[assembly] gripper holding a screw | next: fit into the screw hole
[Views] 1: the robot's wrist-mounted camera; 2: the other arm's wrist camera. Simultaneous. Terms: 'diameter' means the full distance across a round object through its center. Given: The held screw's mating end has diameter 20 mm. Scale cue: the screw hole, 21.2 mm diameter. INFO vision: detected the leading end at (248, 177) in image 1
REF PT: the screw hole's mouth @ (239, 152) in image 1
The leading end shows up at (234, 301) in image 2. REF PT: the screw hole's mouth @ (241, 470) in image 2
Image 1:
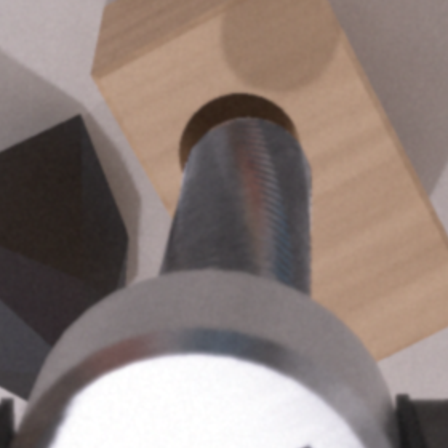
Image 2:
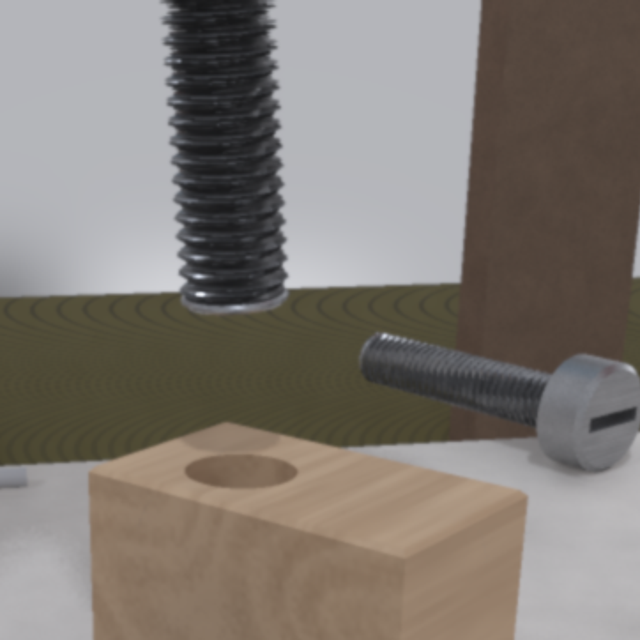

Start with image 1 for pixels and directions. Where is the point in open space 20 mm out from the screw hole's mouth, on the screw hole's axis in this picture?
(245, 183)

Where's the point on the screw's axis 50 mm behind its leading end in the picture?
(233, 289)

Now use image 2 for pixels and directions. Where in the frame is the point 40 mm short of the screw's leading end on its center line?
(221, 65)

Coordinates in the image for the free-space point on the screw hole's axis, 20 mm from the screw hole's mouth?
(242, 364)

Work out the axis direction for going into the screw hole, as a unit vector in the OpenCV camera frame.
[-0.01, 0.91, 0.41]

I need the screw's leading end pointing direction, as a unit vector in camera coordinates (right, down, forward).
[0.06, 0.89, 0.46]

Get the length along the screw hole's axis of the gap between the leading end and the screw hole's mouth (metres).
0.031 m

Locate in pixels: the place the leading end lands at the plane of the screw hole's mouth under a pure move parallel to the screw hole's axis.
(233, 465)

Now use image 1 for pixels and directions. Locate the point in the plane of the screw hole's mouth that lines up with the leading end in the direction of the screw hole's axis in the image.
(240, 130)

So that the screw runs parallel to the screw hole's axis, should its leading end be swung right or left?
Left

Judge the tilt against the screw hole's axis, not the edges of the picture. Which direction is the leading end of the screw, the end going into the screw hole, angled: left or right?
right

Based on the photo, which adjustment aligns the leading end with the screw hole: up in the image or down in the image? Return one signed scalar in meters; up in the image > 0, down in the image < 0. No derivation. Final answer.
-0.004

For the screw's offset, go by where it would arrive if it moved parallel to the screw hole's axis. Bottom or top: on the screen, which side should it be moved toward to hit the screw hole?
bottom

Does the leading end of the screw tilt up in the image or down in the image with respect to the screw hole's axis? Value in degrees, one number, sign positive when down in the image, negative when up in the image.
-1

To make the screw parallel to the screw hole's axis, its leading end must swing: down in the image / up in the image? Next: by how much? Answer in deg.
Down, 1°

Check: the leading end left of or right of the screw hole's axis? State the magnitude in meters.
0.000 m
